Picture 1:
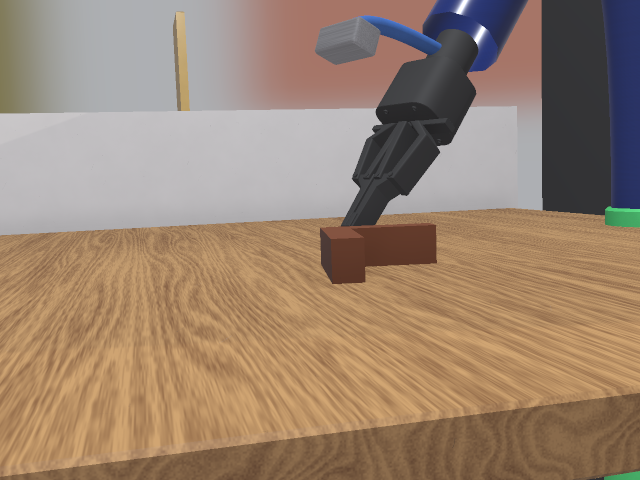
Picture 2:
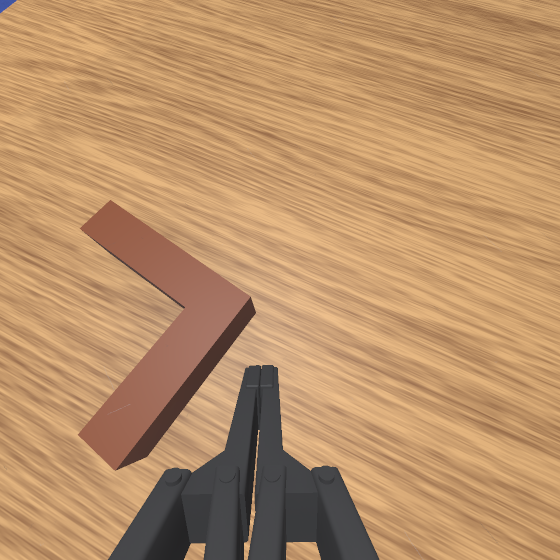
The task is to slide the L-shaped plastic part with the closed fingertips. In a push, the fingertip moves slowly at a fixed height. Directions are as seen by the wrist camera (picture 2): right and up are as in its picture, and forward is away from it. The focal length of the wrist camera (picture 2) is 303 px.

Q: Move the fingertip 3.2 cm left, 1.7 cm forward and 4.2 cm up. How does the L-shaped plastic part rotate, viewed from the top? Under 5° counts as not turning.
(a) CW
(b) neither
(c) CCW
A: c
